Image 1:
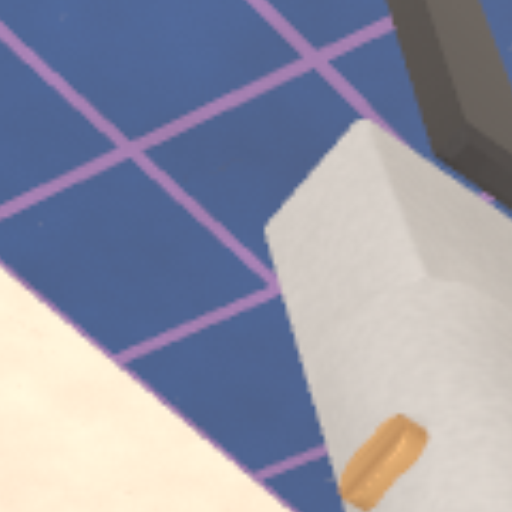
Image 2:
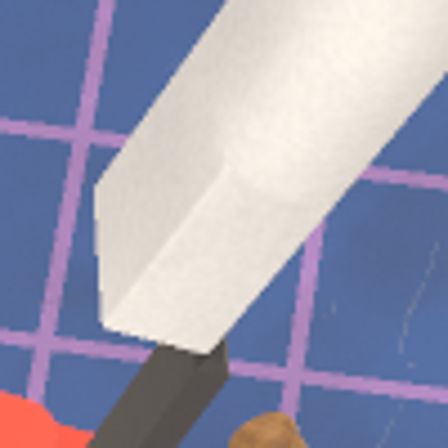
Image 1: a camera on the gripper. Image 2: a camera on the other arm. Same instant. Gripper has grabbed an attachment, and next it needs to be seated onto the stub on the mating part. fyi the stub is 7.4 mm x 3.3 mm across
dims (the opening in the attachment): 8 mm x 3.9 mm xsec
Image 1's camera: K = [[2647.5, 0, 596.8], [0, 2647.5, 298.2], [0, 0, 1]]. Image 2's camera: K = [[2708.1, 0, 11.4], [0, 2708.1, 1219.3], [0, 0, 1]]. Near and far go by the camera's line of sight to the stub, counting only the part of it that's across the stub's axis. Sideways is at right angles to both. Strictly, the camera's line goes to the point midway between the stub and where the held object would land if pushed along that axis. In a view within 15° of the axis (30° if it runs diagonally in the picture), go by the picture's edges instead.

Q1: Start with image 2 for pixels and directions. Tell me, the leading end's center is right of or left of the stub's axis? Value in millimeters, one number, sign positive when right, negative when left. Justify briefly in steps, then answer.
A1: Leading end at [150, 271], stub at [214, 331]
Gap along the axis ≈ 1.8 mm
Pushed straight on, it lands at [142, 283]
Its miss has a component of 86.4 px left
Scale that way ≈ 11.67 px/mm
Offset = 86.4 / 11.67 = 7.4 mm
So: -7.4
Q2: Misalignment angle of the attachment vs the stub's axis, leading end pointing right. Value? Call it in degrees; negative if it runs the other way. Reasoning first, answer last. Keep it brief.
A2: Leading end at [150, 271]
30 mm back along its center line: [332, 38]
If it were straight, that would be at [311, 31]
The difference has a component of 20.3 px right
At about 13.31 px/mm, that's 20.3 / 13.31 = 1.5 mm
Its tail end leans asin(1.5 / 30) = 3° that way, so its leading end points left
So: -3
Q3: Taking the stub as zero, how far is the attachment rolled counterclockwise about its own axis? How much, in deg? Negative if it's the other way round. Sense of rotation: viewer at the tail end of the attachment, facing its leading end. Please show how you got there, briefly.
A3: Across its leading end, its midline runs from [95, 256] to [204, 285]
Matched to the stub, that would run from [95, 256] to [204, 285]
So it's rolled about 0°
So: 0
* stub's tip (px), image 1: [492, 173]
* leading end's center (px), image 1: [393, 228]
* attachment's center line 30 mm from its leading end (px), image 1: [485, 471]
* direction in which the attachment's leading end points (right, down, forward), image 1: [-0.24, -0.48, 0.84]
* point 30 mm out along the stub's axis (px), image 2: [381, 103]
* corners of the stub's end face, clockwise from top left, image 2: [203, 302], [220, 305], [224, 361], [207, 358]
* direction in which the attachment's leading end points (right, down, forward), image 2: [-0.42, 0.29, 0.86]
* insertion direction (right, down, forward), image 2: [-0.36, 0.30, 0.88]
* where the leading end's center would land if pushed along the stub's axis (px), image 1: [390, 215]
